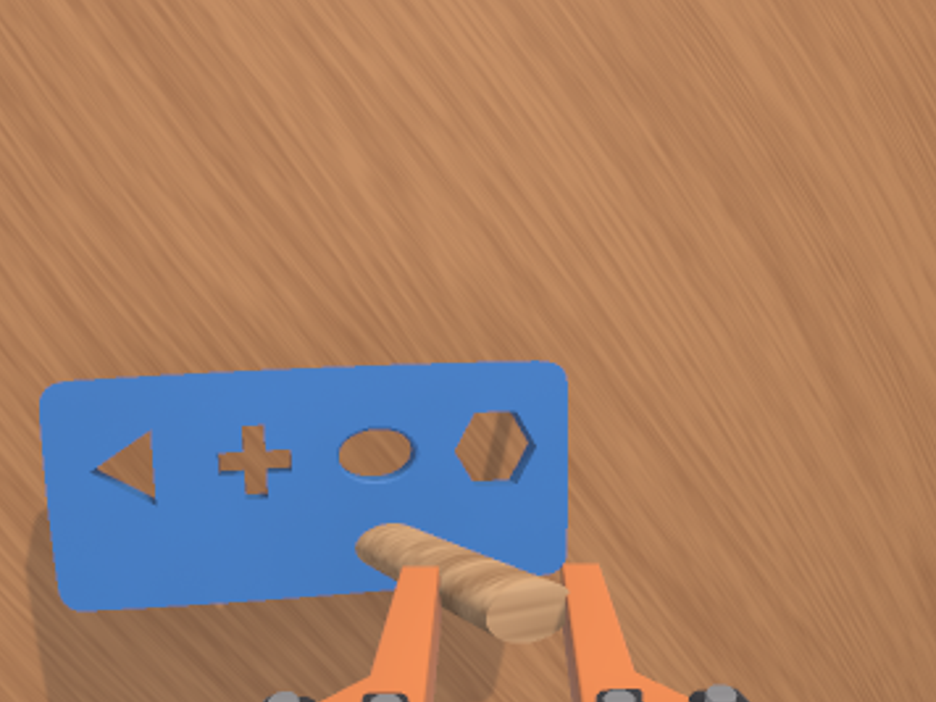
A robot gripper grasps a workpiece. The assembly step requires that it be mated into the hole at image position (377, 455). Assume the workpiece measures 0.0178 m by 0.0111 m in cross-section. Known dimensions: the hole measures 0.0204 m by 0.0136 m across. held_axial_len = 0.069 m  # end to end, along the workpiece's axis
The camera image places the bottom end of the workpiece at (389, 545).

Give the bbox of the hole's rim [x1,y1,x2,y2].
[339, 429, 415, 481]

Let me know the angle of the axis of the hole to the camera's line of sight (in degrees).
12.0 degrees

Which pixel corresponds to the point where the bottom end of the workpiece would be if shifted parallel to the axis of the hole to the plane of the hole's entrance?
(380, 531)

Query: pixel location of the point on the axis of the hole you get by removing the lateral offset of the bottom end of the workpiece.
(386, 464)

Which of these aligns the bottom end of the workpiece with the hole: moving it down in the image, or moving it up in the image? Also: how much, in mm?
Up, 20.3 mm

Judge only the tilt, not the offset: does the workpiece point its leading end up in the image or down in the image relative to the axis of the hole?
Down

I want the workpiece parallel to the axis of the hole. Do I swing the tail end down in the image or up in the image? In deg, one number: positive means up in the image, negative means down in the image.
-3.6

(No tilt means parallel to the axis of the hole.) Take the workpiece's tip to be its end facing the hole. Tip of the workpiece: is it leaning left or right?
Left.

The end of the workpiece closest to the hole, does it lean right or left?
It leans left.
